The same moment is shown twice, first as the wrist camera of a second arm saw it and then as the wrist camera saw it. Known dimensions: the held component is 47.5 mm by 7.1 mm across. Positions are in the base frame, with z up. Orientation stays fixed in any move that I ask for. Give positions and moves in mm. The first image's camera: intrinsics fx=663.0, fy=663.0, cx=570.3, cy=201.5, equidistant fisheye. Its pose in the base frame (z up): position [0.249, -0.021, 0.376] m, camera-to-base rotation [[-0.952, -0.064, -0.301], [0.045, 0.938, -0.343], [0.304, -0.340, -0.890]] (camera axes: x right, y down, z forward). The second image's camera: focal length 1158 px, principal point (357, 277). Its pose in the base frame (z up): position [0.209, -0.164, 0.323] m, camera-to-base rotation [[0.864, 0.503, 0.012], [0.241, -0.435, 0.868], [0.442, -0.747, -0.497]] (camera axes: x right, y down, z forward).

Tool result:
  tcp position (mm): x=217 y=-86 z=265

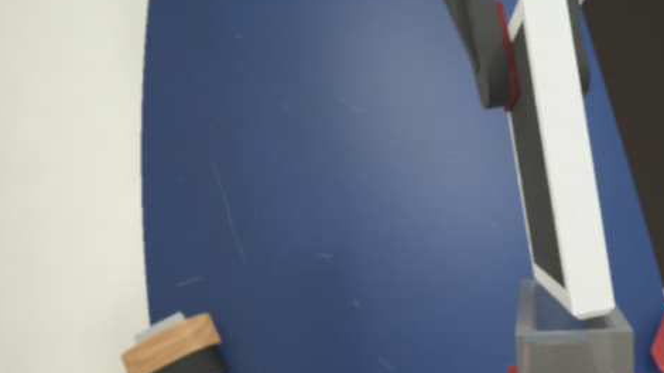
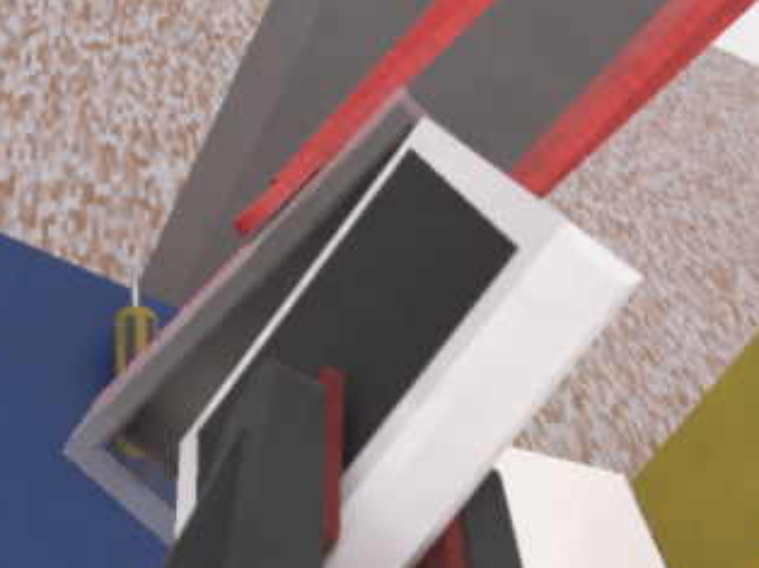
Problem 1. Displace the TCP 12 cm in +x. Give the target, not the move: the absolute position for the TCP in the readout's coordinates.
x=337 y=-86 z=265
